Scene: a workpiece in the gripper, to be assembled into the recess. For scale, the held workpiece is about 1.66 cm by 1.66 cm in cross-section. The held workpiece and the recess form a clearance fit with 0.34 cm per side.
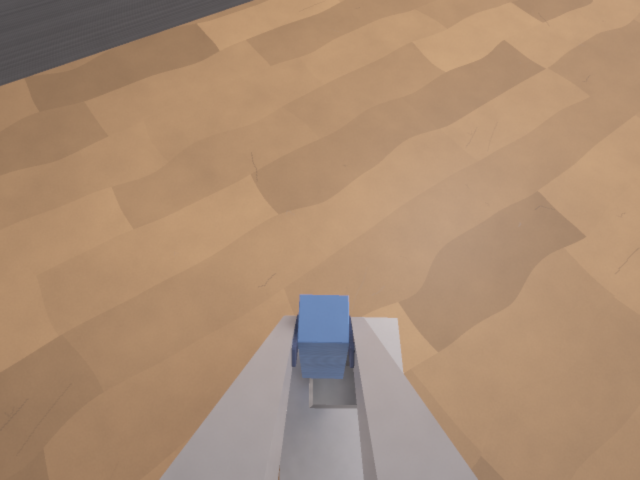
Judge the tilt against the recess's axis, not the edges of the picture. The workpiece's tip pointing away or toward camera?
away
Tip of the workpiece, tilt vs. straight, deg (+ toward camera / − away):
-3°
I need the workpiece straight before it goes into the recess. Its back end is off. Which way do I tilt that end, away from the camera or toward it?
Away from the camera.
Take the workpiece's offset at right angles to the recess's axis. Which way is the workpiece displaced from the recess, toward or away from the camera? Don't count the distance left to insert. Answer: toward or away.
away
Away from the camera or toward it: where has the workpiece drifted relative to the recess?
Away from it
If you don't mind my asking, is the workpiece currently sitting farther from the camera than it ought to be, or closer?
farther
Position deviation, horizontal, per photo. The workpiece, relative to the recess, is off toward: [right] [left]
Left
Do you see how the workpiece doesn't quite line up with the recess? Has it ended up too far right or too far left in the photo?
It's ended up too far left.
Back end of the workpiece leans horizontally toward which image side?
Left
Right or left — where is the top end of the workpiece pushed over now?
It is pushed over to the left.
